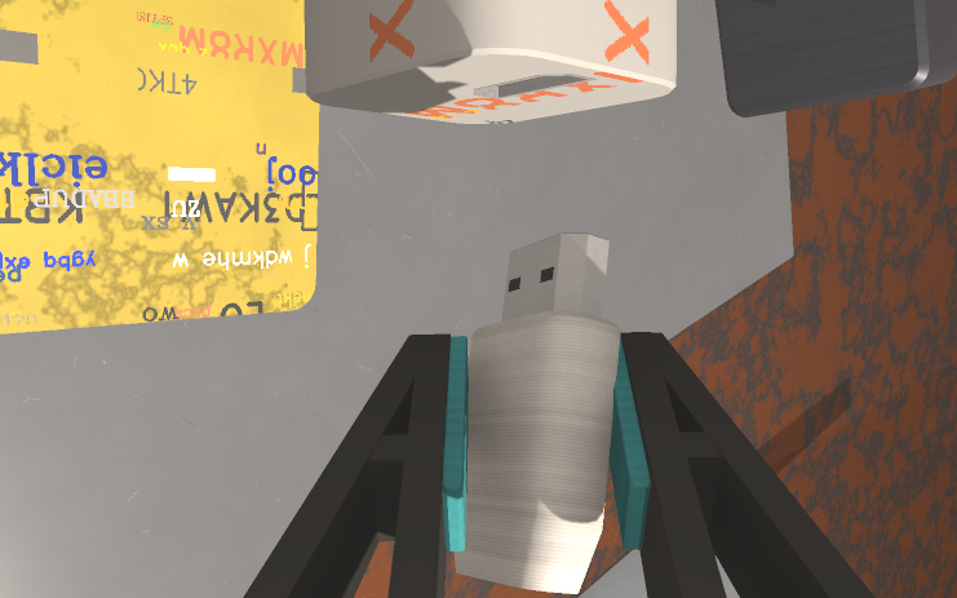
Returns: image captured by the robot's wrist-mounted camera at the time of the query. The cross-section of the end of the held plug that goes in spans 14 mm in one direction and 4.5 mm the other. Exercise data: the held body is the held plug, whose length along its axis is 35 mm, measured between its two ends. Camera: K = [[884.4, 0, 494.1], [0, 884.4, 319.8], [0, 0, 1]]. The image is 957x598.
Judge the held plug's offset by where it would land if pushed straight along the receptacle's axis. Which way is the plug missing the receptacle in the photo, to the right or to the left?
It's missing it to the right.

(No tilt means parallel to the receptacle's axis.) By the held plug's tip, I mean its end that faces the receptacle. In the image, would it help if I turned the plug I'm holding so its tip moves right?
No

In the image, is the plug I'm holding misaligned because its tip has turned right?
Yes

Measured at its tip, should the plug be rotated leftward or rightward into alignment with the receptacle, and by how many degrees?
Leftward, 6.7°

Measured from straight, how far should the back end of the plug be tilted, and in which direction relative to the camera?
17.0°, away from the camera

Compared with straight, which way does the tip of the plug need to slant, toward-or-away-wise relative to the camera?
Toward the camera

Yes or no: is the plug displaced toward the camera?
Yes
